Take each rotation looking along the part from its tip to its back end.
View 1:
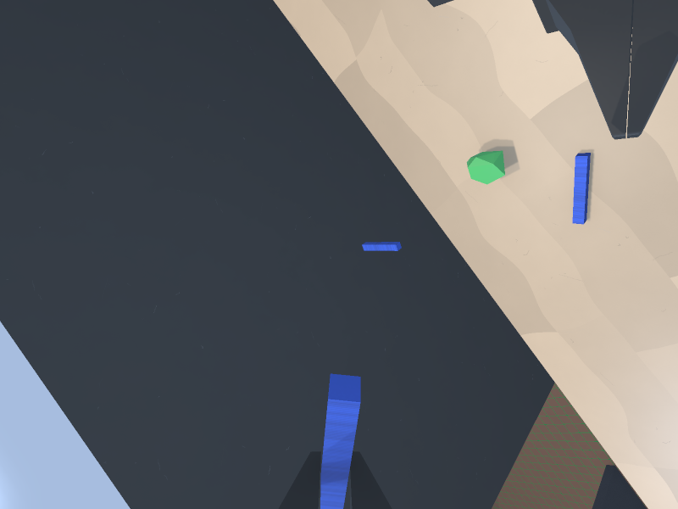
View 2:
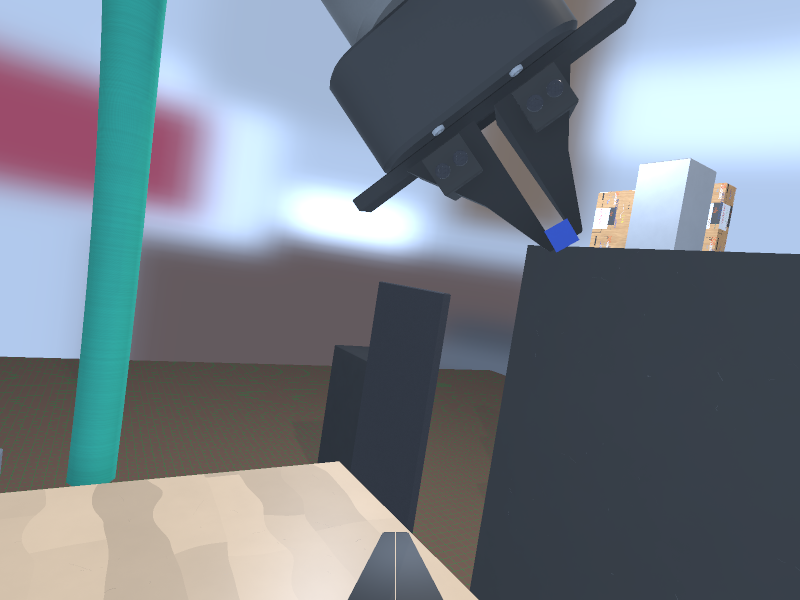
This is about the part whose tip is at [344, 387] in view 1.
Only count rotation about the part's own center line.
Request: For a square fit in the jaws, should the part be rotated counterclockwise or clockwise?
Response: counterclockwise
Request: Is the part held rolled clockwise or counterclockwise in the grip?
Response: clockwise
